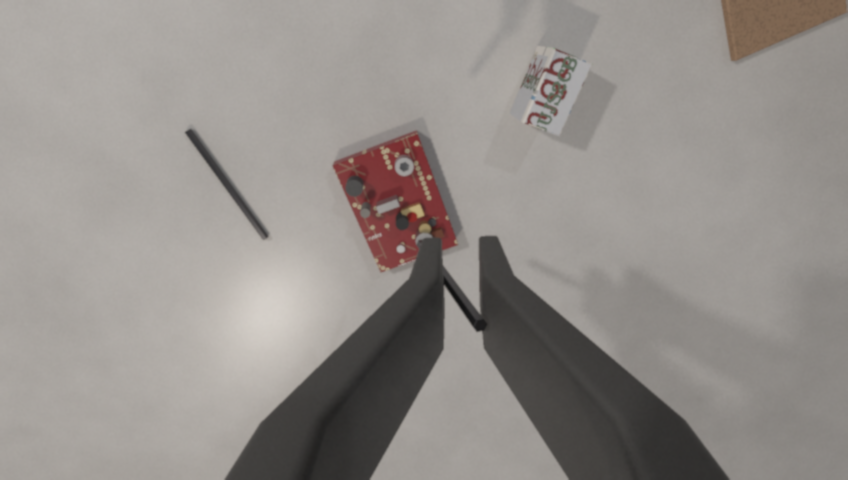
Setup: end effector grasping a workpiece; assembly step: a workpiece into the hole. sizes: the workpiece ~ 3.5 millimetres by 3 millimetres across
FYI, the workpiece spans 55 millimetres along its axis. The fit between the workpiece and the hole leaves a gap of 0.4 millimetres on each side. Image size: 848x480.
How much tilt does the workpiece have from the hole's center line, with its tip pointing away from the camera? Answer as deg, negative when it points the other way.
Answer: 3

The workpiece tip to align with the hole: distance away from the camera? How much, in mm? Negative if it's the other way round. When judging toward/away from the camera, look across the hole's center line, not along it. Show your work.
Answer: Tip at (421, 243), hole at (404, 166)
Gap along the axis ≈ 52.5 mm
Pushed straight in, it lands at (413, 193)
Its miss has a component of 27.1 px farther from the camera
Scale that way ≈ 2.36 px/mm
Offset = 27.1 / 2.36 = 11.5 mm
=> -11.5

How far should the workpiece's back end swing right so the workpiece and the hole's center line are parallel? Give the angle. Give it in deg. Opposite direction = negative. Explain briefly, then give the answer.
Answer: Tip at (421, 243)
50 mm back along its center line: (473, 316)
If it were straight, that would be at (434, 332)
The difference has a component of 40.9 px right
At about 4.44 px/mm, that's 40.9 / 4.44 = 9.2 mm
Its back end leans asin(9.2 / 50) = 11° that way, so its tip points left
=> -11

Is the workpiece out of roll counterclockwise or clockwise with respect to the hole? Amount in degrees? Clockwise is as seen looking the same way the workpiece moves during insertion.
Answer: Can't tell exactly from this view: somewhere between 30° clockwise and 1° clockwise. I'd look again from closer, or from another side.

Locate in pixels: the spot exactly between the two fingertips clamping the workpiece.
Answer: (461, 273)

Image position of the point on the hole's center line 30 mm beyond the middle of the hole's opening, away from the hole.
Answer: (406, 189)

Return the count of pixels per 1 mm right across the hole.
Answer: 2.5

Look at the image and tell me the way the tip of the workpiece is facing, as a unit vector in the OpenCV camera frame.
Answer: [-0.24, -0.32, 0.92]

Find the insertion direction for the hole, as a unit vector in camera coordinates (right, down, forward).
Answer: [-0.06, -0.39, 0.92]
